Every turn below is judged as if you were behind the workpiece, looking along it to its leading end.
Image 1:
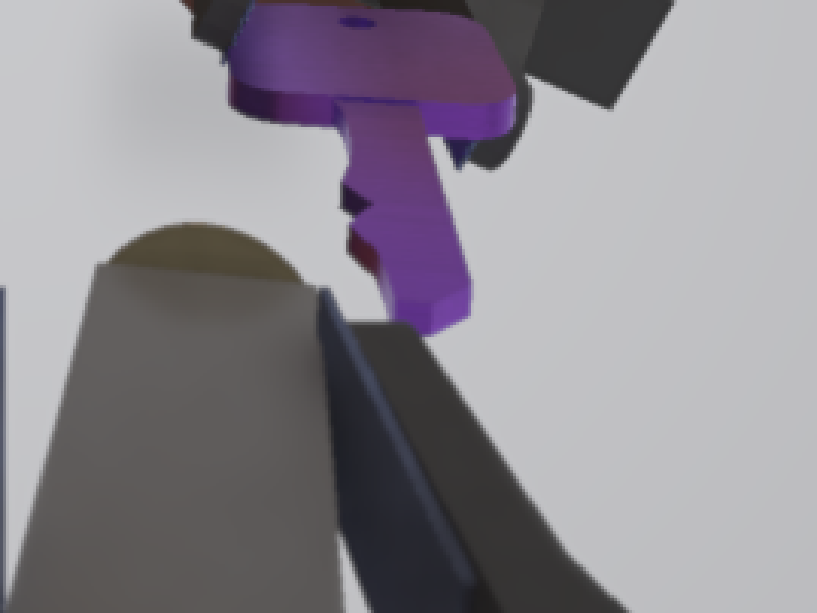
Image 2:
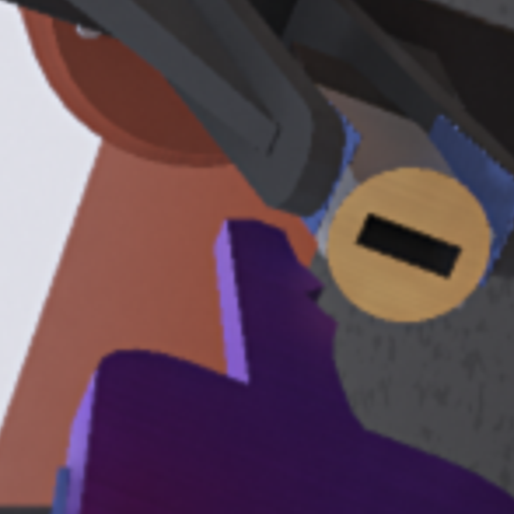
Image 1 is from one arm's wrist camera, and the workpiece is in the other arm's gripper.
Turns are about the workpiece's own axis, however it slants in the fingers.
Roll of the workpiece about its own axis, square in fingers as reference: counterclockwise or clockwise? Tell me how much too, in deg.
Clockwise, 22 deg
